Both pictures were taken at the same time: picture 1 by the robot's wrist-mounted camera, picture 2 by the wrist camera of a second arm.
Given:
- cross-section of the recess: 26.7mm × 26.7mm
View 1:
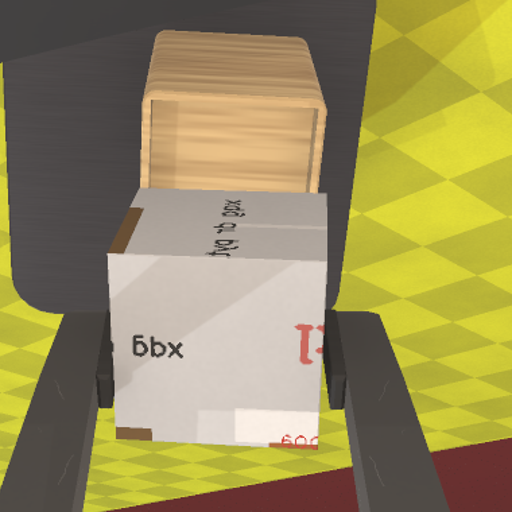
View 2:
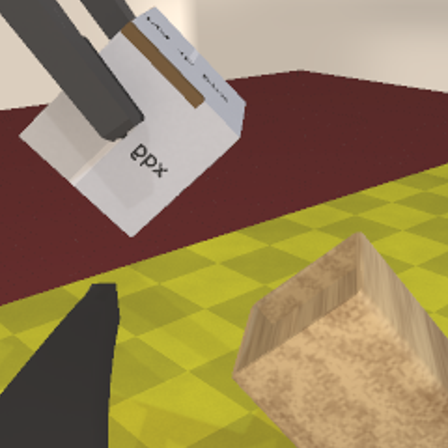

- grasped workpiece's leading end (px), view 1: (231, 276)
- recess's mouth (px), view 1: (229, 182)
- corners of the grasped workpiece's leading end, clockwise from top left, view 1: (139, 187), (326, 193), (318, 360), (144, 352)
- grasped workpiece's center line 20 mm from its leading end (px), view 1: (218, 341)
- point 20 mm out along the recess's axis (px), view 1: (231, 232)
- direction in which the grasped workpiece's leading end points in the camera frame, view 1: [0.11, -0.43, 0.89]
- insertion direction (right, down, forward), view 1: [0.01, -0.49, 0.87]
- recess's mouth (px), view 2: (299, 299)
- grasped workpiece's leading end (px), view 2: (192, 166)
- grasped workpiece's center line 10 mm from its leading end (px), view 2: (151, 125)
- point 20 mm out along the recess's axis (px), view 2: (231, 220)
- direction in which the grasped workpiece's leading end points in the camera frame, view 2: [0.67, 0.67, 0.32]
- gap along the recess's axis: 32.0 mm
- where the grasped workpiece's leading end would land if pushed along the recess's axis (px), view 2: (304, 295)
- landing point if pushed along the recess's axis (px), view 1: (229, 189)
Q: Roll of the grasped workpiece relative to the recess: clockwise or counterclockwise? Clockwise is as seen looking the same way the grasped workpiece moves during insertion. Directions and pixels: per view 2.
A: counterclockwise
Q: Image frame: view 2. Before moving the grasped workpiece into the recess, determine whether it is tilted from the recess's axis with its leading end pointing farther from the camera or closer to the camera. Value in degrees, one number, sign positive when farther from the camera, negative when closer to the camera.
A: 4
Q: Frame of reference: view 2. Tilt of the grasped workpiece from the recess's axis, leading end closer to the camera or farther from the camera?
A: farther
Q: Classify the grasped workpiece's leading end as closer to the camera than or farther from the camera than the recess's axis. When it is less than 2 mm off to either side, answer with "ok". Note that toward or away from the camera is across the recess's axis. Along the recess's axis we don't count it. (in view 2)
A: ok
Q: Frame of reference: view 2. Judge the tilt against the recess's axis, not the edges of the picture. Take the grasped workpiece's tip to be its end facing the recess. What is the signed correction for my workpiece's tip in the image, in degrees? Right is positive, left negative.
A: -5°
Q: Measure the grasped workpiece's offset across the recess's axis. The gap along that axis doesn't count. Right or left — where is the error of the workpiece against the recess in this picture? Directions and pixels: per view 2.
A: Right
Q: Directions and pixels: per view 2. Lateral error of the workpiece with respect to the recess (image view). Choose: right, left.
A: Right
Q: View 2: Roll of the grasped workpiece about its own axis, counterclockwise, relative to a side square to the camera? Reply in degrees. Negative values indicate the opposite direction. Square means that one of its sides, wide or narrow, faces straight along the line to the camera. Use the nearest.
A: -17
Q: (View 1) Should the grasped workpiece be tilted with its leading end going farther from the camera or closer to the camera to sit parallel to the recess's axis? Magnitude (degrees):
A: closer, 3 degrees
